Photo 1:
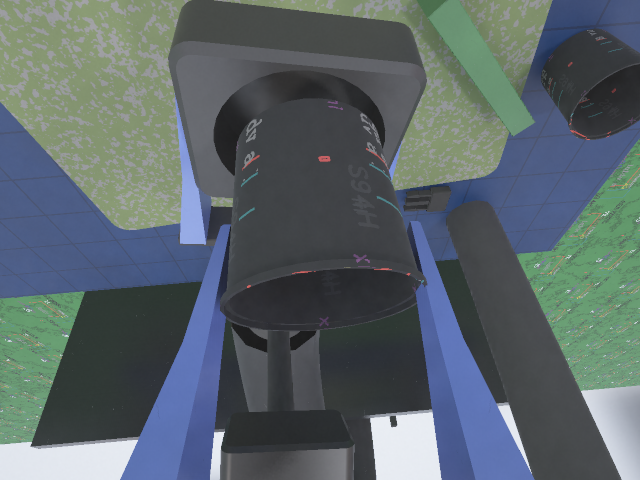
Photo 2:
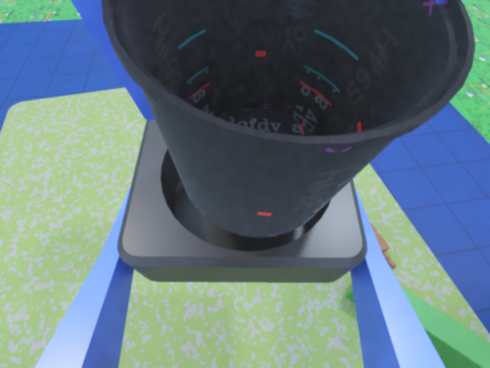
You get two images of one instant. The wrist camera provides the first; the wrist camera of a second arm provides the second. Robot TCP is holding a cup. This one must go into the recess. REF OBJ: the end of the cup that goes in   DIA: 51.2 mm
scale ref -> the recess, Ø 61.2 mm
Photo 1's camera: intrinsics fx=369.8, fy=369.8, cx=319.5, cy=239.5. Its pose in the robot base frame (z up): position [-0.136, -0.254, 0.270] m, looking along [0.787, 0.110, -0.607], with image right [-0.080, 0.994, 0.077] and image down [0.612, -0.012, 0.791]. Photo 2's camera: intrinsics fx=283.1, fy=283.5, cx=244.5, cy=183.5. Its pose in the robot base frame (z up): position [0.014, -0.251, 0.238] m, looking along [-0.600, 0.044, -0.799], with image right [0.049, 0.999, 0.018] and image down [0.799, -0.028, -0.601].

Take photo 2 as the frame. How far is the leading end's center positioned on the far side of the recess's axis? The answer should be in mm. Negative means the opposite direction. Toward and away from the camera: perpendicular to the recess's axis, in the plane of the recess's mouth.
-0.7
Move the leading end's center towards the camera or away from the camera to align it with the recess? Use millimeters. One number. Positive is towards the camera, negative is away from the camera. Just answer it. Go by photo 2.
-0.7
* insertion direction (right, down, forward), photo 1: [-0.05, -0.86, 0.51]
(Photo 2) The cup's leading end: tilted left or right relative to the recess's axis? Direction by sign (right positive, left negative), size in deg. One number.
-3
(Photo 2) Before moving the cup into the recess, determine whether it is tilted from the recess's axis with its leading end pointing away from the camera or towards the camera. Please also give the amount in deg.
away, 4°
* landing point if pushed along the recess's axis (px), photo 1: x=308, y=149
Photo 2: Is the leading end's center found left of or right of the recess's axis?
right
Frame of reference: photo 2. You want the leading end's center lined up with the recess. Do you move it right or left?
left
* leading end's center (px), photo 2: x=256, y=164
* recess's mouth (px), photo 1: x=300, y=146
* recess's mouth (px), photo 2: x=247, y=166
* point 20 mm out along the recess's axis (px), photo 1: x=302, y=190
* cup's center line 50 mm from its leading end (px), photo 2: x=283, y=31
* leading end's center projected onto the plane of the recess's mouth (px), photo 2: x=256, y=168
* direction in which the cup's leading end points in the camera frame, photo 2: [-0.06, 0.44, 0.90]
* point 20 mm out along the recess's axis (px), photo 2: x=249, y=128
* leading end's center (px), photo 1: x=308, y=154
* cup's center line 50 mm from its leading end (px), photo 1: x=322, y=284
